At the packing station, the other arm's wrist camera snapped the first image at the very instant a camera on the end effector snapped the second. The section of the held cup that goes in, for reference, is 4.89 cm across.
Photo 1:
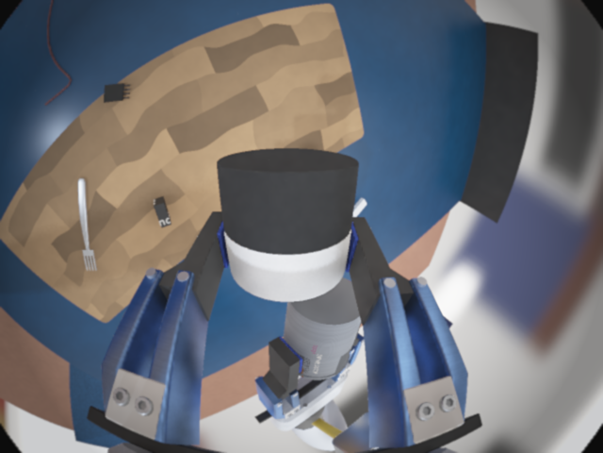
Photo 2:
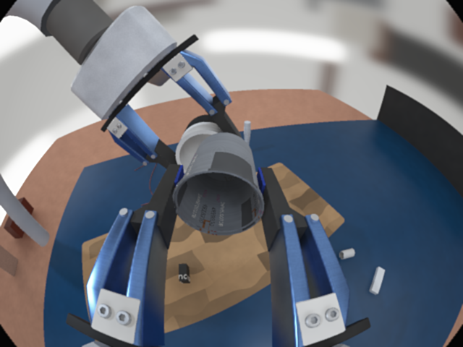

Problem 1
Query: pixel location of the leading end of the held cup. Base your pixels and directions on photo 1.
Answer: (327, 295)
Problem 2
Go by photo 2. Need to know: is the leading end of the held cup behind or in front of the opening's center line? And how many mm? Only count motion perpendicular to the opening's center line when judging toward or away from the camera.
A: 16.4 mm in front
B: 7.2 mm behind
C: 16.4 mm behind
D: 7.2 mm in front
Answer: A
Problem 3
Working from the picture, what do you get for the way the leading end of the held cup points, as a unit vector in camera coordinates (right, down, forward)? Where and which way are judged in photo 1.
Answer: [0.09, -0.91, -0.40]
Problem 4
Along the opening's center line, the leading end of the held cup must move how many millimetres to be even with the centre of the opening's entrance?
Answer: 27.3 mm
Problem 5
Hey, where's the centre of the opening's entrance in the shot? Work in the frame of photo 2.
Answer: (204, 157)
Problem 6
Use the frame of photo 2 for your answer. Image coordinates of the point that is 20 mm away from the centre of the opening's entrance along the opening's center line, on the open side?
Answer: (203, 168)
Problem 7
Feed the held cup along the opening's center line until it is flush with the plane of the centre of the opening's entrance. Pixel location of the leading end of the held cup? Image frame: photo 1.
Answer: (332, 260)
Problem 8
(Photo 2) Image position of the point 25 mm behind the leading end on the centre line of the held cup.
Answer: (221, 175)
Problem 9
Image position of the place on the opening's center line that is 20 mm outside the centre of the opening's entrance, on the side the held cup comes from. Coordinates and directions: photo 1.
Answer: (288, 287)
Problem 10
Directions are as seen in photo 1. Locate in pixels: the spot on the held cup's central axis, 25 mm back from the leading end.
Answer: (322, 322)
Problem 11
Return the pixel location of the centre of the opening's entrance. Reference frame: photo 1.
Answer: (287, 260)
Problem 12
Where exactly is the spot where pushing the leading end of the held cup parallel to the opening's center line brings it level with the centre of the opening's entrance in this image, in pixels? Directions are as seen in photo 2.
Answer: (223, 145)
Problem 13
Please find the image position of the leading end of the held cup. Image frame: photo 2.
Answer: (224, 158)
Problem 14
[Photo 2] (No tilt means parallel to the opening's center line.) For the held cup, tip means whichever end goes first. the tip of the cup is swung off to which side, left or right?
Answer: right
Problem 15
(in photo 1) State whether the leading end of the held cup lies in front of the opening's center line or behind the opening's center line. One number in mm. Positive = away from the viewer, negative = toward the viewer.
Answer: 1.8
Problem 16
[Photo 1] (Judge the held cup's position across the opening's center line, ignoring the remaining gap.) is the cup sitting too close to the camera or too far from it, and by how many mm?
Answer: too far from the camera, 1.8 mm
